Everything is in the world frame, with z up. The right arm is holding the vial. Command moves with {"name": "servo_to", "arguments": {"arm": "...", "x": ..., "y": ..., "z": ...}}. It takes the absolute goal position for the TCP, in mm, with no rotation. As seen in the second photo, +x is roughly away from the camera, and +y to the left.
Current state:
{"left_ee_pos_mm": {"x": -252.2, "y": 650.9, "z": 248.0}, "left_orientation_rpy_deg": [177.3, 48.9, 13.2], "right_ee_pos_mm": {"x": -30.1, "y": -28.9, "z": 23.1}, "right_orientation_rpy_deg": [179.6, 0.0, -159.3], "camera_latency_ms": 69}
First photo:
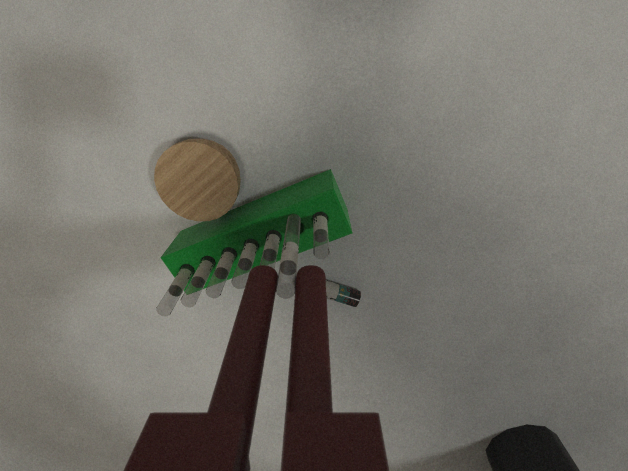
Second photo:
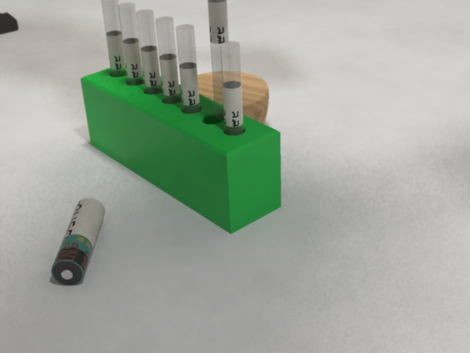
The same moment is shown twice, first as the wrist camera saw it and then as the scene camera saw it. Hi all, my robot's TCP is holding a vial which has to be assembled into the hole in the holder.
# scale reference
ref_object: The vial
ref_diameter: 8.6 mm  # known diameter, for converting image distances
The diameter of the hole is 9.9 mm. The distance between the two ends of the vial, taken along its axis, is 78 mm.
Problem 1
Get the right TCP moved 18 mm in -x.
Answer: {"name": "servo_to", "arguments": {"arm": "right", "x": -48.1, "y": -28.9, "z": 23.1}}
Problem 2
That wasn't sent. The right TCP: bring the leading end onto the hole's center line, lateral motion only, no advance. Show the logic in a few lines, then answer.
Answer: Now at {"x": -30.1, "y": -28.9, "z": 23.1}
Move by {"x": -3.6, "y": 5.4, "z": 0.0}
x: -30.1 - 3.6 = -33.7
y: -28.9 + 5.4 = -23.5
z: 23.1 + 0.0 = 23.1
Final answer: {"name": "servo_to", "arguments": {"arm": "right", "x": -33.7, "y": -23.5, "z": 23.1}}
